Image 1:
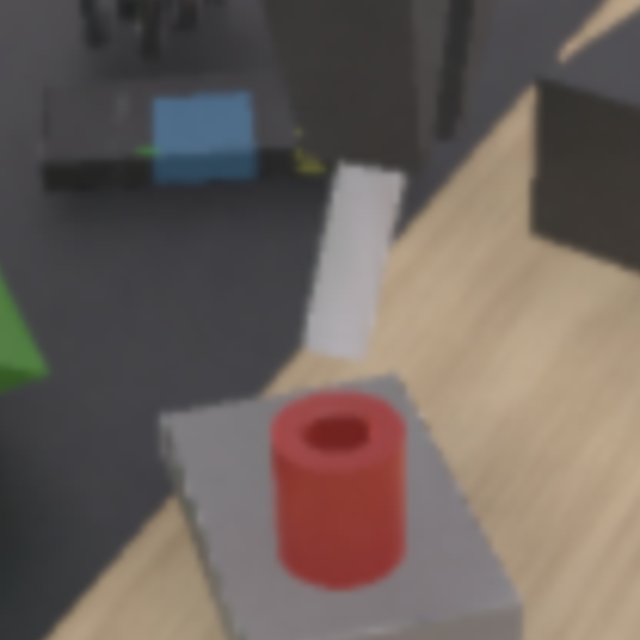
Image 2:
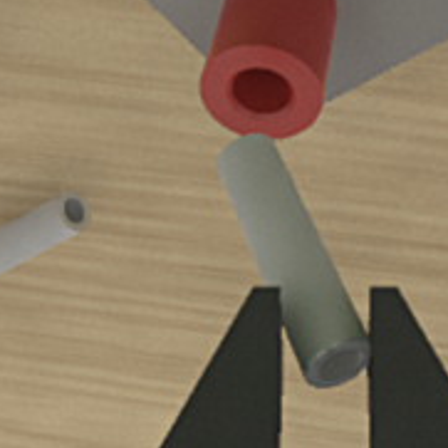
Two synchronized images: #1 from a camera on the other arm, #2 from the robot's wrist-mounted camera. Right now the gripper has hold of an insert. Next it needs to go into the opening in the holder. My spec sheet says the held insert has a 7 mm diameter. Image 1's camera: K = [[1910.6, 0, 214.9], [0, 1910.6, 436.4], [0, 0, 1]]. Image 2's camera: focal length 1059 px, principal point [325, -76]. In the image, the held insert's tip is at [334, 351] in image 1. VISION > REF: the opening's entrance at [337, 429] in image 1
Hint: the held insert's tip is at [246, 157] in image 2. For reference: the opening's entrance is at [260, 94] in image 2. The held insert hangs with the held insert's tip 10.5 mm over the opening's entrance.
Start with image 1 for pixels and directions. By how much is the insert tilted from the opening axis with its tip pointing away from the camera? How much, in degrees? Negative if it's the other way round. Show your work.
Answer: If it were straight, the insert would be seen about 56° from end-on
It's seen about 81° from end-on
Its back end leans 81 - 56 = 25° farther from the camera, so its tip points closer to the camera
So: -25

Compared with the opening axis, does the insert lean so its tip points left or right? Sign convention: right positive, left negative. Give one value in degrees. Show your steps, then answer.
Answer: Tip at [334, 351]
10 mm back along its center line: [353, 260]
If it were straight, that would be at [332, 272]
The difference has a component of 21.5 px right
At about 9.48 px/mm, that's 21.5 / 9.48 = 2.3 mm
Its back end leans asin(2.3 / 10) = 13° that way, so its tip points left
So: -13

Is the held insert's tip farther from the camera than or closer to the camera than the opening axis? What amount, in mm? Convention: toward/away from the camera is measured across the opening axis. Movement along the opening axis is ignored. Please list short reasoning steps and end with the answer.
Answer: Image 1: tip at [334, 351], opening at [337, 429]
Image 2: tip at [246, 157], opening at [260, 94]
Let g be the gap along the axis, d the offset away from image 1's camera, and s the offset to the right in image 1
s ≈ 0.0 mm
In image 1 it looks 8.5 mm out along the axis: 0.8 g + 0.6 d = 8.5
In image 2 it looks 7.1 mm out along the axis: 0.68 g - 0.43 d + 0.59 s = 7.1
Solving: g = 10.5 mm, d = 0.1 mm
So: farther, 0.1 mm

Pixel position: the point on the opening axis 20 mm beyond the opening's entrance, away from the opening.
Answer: [332, 276]

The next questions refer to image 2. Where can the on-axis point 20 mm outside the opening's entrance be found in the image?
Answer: [229, 224]

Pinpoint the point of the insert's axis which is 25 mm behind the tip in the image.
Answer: [331, 344]

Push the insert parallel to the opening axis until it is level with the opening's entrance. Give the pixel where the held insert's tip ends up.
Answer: [261, 93]

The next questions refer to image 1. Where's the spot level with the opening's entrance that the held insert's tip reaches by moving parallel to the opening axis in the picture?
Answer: [337, 429]
